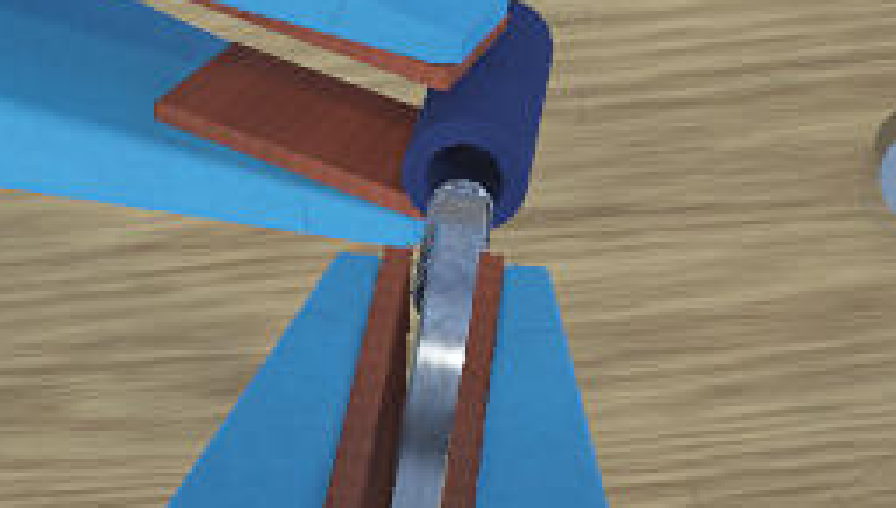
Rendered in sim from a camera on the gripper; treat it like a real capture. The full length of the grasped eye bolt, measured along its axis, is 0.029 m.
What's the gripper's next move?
Swing the grasped eye bolt's tail end 3° left, pivoting on its tip. Shift the grasped eye bolt 0.14 cm to the near side. Then guide it straight in.
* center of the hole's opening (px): [464, 179]
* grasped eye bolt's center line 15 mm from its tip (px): [440, 332]
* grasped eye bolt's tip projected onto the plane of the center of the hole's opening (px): [463, 195]
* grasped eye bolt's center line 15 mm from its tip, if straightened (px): [429, 331]
